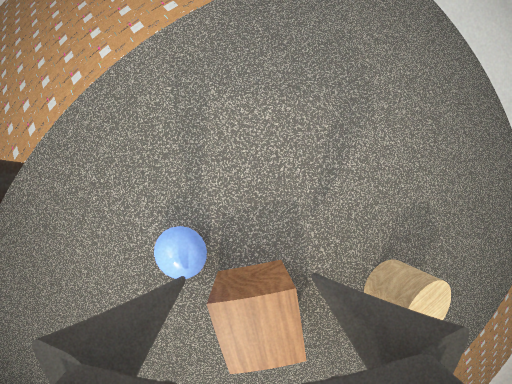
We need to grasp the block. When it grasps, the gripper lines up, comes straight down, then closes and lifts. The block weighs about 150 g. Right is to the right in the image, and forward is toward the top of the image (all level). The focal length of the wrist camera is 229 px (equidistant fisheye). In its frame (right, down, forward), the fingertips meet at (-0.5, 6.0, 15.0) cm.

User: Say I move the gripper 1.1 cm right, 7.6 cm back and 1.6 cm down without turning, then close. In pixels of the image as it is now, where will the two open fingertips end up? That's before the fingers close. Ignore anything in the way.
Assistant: (210, 349) and (312, 344)

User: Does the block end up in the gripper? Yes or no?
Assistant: No
